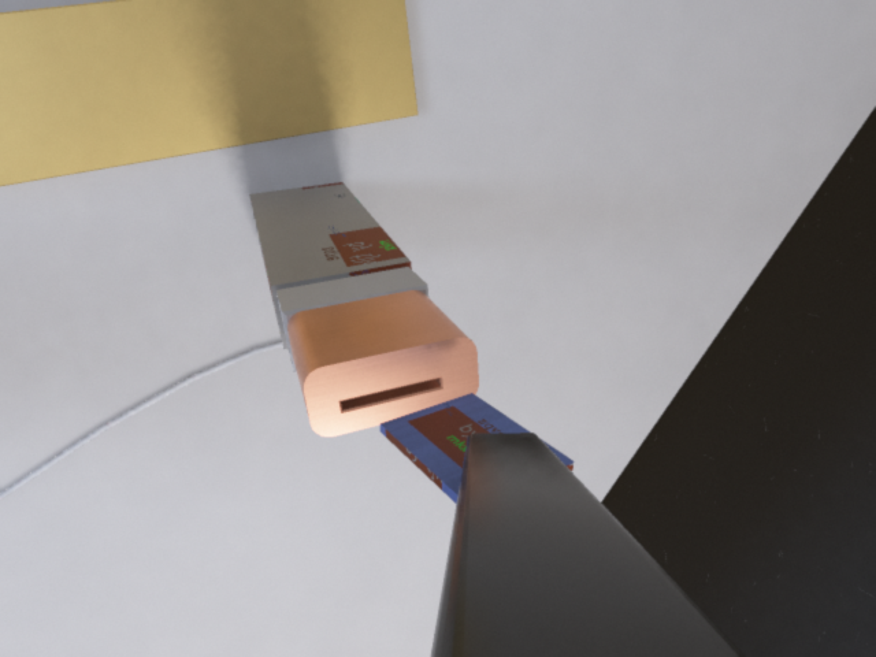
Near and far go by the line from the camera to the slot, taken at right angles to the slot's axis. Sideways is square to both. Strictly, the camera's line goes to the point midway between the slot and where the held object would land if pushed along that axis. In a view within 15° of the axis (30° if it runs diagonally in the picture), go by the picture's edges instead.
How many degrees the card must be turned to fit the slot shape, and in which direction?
5° counterclockwise
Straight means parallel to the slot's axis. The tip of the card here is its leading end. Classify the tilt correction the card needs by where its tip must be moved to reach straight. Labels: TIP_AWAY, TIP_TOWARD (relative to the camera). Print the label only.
TIP_AWAY
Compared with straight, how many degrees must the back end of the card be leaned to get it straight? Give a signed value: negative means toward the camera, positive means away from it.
-7°
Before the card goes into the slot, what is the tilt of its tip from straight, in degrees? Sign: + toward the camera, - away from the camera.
+7°
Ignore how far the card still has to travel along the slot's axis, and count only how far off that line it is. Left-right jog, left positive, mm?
5 mm
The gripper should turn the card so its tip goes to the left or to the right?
So the tip goes to the right.
